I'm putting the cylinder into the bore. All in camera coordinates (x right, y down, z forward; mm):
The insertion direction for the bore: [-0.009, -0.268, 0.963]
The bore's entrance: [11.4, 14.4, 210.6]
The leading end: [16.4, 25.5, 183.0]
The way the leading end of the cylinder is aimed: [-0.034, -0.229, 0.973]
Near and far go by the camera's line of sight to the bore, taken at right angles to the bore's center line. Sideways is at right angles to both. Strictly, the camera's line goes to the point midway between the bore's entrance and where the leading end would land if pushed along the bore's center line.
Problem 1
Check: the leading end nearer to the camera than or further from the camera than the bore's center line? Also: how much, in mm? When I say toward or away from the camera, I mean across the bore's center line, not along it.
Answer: further, 4.3 mm
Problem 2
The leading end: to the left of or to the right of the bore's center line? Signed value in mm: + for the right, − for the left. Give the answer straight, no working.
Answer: 4.0
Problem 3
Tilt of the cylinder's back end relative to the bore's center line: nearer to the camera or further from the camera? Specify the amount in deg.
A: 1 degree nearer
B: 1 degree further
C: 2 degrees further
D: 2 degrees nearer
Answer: D
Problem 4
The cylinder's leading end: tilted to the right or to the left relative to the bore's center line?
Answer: left
